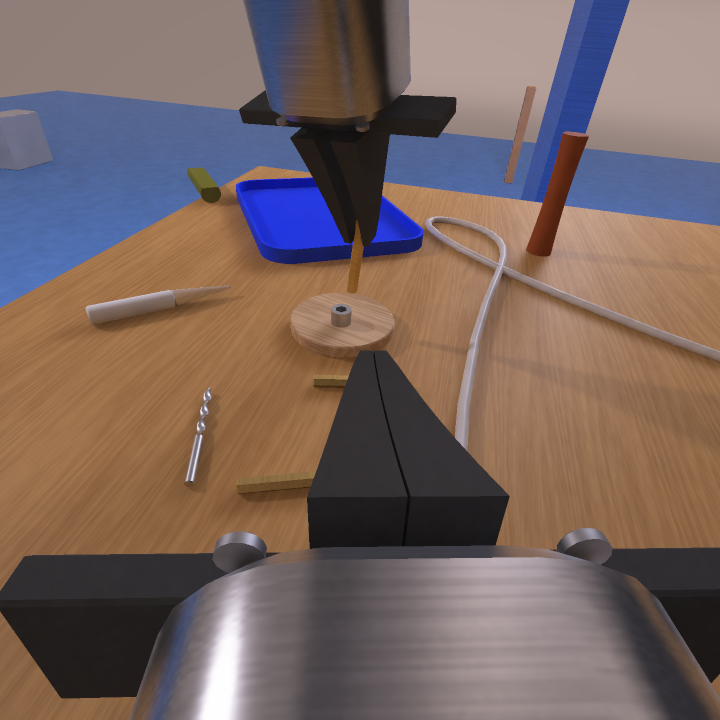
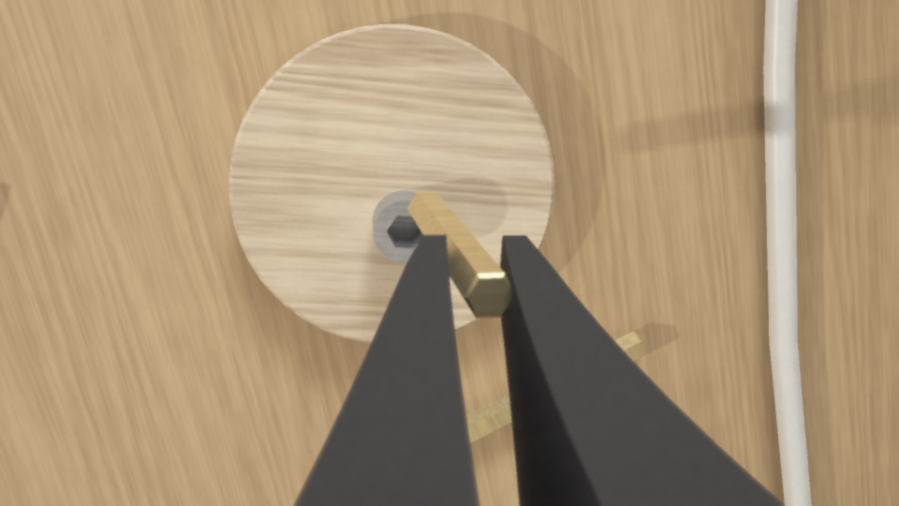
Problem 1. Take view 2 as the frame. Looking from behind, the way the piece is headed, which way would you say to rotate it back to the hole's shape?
Clockwise.

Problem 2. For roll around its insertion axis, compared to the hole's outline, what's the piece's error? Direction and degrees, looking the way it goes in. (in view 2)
Counterclockwise 4°

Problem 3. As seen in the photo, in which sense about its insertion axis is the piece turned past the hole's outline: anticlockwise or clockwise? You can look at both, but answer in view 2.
anticlockwise

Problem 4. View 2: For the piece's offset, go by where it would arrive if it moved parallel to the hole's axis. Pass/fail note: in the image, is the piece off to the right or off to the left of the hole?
Off to the right

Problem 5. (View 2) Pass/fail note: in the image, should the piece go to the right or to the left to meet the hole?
To the left

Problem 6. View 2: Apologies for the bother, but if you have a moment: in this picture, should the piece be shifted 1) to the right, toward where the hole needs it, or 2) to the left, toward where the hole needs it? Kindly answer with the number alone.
2

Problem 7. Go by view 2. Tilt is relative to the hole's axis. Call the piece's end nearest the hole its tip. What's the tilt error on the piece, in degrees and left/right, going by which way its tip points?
5° left

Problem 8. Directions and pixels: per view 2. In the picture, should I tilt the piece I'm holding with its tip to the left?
No

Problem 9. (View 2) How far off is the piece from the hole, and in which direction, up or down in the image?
6.4 mm up

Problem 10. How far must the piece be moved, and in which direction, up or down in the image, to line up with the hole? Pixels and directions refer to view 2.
6.4 mm down

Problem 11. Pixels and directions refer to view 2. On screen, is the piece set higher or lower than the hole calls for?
higher
